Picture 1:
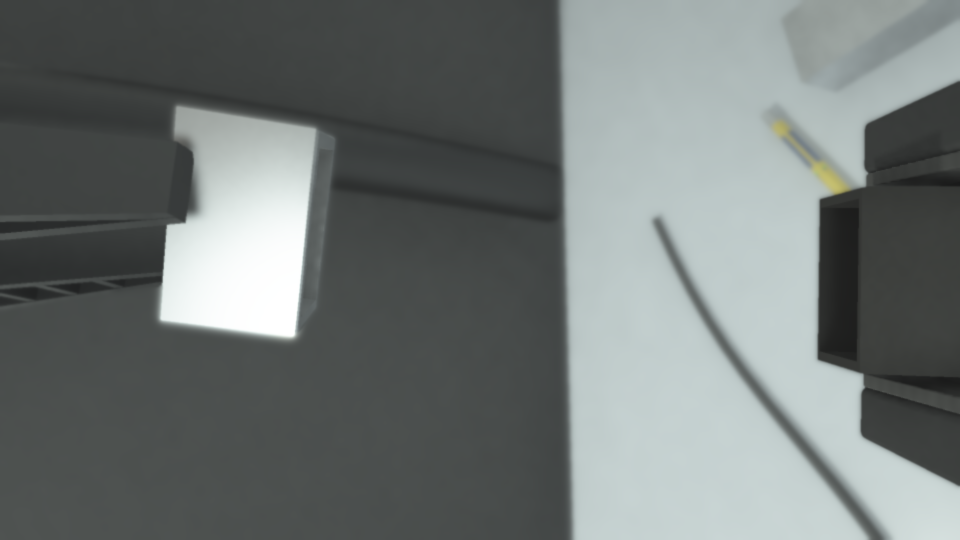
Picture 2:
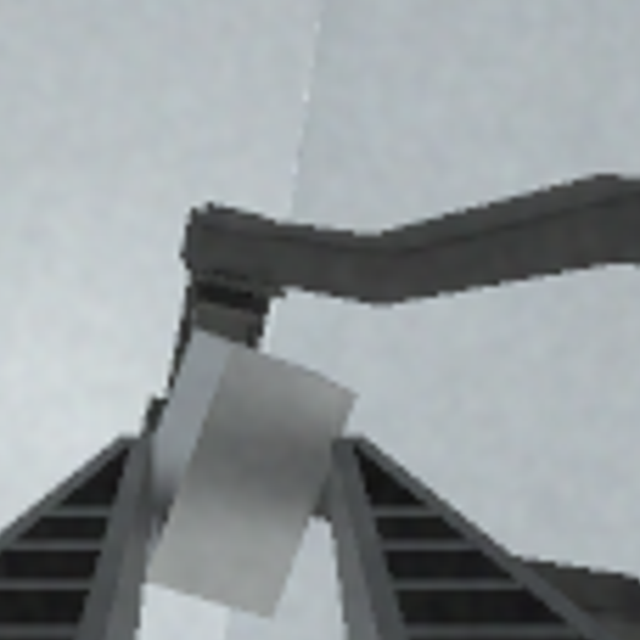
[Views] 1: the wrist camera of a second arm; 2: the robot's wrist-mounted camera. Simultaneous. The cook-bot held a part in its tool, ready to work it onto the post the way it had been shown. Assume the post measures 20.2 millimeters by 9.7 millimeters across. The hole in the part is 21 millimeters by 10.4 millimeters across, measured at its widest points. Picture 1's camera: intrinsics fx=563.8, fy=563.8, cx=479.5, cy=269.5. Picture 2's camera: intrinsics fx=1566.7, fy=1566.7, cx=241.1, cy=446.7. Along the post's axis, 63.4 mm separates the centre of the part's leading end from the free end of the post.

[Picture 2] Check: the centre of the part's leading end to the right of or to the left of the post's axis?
right
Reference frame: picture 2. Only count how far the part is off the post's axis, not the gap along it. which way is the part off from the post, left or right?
right
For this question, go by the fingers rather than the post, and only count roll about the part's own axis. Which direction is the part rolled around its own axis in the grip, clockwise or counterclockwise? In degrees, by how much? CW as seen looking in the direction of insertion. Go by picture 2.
21 degrees clockwise
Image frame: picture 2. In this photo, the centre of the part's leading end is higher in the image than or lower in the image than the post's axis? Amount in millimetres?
5.2 mm higher
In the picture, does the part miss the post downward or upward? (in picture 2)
It misses upward in the picture.
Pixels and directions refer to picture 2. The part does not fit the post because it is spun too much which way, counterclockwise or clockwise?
clockwise
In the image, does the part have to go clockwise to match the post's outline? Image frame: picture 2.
No.
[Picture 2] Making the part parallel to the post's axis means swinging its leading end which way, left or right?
right
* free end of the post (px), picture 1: (837, 279)
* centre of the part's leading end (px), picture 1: (317, 229)
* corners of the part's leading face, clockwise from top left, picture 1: (318, 128), (336, 137), (316, 309), (296, 336)
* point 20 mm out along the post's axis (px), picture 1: (661, 276)
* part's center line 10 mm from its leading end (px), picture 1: (237, 218)
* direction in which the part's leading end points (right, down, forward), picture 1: [0.98, 0.13, 0.13]
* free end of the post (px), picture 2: (215, 373)
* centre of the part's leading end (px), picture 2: (213, 455)
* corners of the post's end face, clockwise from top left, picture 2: (198, 300), (262, 315), (231, 443), (169, 429)
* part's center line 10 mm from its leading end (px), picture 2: (237, 474)
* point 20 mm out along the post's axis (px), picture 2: (212, 405)
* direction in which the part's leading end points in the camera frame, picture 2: [-0.26, -0.20, 0.94]
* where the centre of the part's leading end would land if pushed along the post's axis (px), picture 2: (221, 338)
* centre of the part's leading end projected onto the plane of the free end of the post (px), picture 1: (837, 234)
